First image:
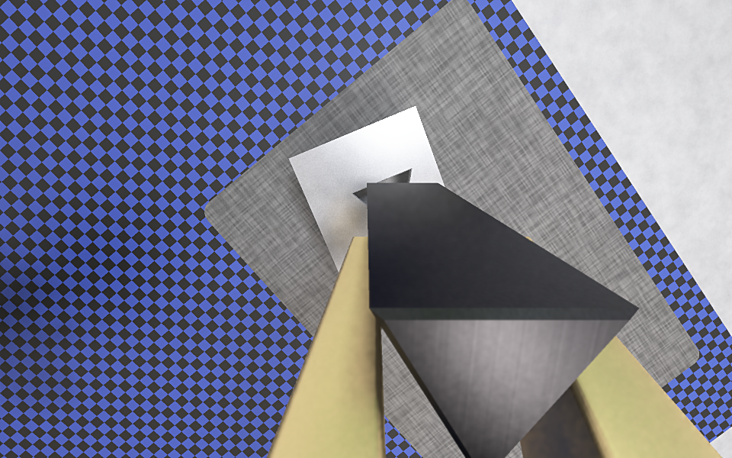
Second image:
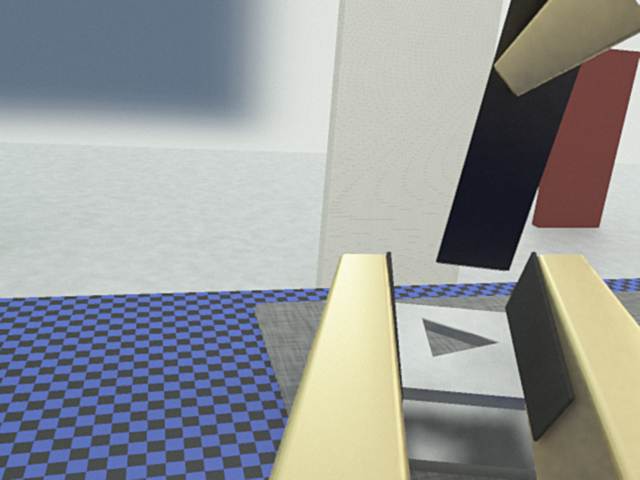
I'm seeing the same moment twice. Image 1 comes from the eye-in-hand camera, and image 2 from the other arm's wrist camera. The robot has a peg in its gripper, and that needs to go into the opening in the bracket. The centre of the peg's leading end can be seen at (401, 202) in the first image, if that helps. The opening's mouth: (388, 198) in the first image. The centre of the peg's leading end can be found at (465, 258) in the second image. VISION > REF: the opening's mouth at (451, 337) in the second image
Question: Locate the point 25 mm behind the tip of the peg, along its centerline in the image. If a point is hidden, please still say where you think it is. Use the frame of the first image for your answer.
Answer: (407, 212)

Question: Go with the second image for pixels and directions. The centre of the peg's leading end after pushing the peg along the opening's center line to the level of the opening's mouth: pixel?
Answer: (452, 337)

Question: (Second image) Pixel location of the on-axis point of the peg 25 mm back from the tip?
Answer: (479, 211)

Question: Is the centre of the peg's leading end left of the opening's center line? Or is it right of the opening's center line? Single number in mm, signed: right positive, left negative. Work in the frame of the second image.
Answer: 0

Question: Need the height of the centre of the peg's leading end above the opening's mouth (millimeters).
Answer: 43

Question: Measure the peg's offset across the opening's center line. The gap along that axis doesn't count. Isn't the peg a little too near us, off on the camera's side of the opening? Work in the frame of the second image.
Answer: No

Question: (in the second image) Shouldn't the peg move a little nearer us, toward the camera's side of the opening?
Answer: Yes

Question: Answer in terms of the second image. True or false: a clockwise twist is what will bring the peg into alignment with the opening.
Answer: False

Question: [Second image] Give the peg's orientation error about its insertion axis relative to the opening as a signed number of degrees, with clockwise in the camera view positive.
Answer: 22°

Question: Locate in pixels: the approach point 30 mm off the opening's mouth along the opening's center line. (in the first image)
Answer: (395, 200)

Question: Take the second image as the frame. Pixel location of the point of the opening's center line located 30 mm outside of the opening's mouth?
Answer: (460, 283)

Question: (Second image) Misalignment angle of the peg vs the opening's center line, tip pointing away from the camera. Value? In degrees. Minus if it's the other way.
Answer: 5

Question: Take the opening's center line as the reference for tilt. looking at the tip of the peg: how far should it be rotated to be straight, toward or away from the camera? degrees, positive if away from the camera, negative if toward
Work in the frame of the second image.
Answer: -5°

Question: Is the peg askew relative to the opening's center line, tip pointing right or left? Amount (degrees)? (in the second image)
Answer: 7° left

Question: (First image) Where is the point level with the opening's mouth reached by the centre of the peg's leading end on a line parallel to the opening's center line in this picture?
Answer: (390, 198)

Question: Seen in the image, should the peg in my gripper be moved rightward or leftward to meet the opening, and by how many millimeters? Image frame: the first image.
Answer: Leftward, 1 mm
